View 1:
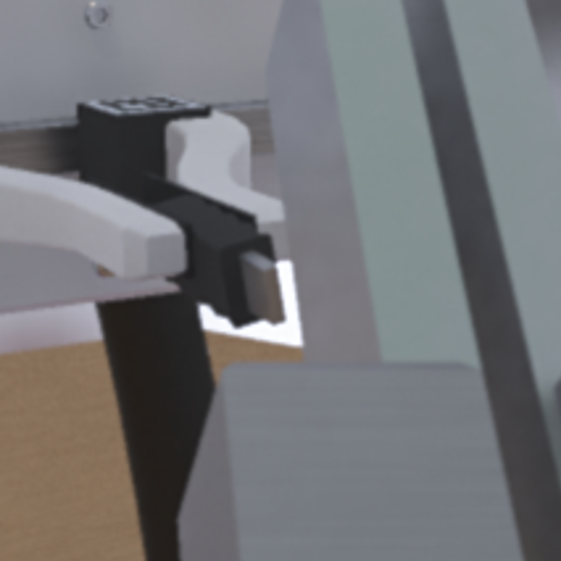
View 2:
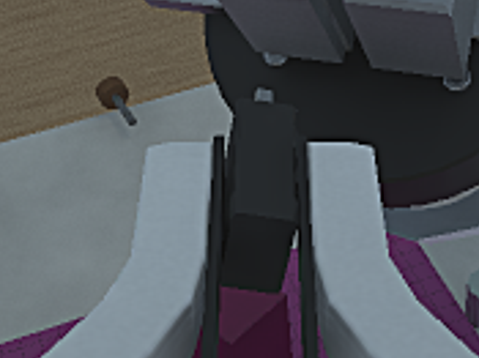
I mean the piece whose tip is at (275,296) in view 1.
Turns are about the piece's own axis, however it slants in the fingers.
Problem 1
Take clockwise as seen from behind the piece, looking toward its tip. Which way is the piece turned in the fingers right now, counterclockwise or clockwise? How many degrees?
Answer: clockwise, 10.4°
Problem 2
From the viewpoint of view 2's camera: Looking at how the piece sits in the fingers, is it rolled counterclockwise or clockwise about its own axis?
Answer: clockwise
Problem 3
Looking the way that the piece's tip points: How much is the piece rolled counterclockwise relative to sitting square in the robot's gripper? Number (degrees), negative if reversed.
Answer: -10.4
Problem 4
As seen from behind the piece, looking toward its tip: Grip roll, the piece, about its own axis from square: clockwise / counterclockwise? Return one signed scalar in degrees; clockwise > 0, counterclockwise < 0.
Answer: 10.4
